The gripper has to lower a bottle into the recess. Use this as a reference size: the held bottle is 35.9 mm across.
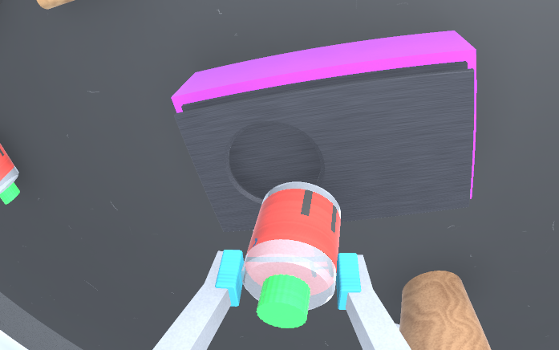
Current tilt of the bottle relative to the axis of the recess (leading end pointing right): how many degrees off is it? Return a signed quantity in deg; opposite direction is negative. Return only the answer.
1
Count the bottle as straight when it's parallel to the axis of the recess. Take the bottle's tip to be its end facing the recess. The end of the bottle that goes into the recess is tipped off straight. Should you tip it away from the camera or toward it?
away
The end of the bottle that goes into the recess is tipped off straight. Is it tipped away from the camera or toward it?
toward
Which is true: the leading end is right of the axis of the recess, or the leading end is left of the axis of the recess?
right
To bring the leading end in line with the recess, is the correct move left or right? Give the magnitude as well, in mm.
left, 17 mm
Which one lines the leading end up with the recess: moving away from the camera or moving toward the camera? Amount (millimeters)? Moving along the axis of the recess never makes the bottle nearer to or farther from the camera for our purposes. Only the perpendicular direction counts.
toward, 12 mm
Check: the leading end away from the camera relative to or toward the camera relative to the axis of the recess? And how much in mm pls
away, 12 mm
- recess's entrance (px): (273, 167)
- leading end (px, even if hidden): (301, 210)
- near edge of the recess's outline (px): (280, 126)
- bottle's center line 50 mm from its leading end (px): (283, 302)
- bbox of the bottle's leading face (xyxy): [267, 182, 336, 234]
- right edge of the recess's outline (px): (319, 176)
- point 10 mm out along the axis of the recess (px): (269, 180)
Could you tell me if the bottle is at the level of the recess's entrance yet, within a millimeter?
no
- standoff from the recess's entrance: 11 mm
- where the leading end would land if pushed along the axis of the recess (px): (303, 194)
